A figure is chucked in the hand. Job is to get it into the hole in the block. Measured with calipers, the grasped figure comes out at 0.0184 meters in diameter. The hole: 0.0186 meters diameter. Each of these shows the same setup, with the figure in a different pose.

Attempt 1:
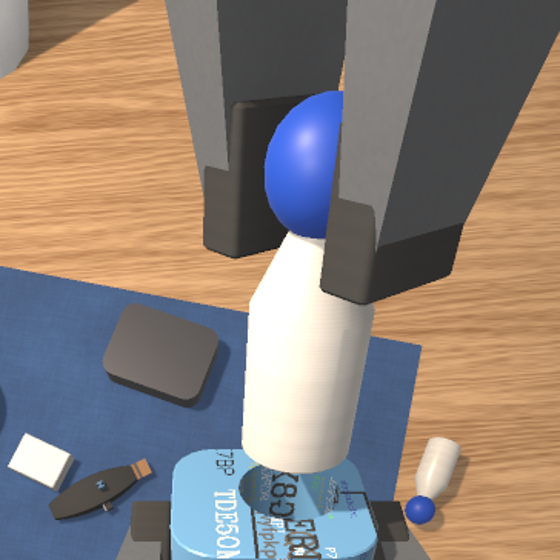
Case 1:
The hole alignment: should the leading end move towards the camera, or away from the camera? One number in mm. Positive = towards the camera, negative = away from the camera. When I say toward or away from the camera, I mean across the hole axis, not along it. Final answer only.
0.0
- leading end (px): (294, 445)

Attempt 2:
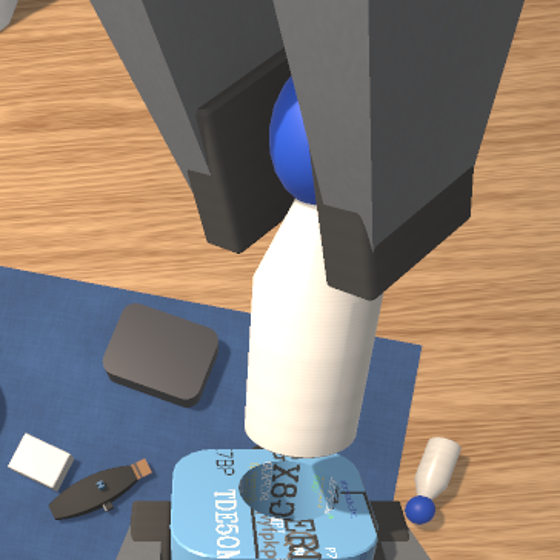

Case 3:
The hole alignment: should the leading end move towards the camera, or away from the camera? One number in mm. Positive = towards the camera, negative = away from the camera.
-1.9
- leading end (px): (299, 429)

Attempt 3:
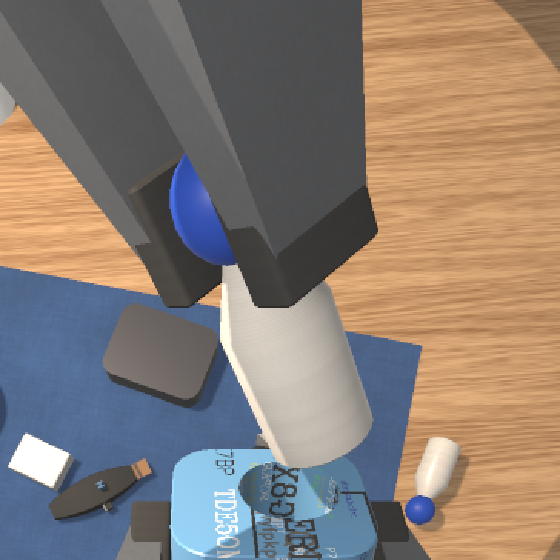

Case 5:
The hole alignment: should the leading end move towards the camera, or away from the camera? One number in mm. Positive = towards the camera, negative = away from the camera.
4.8
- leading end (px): (321, 436)
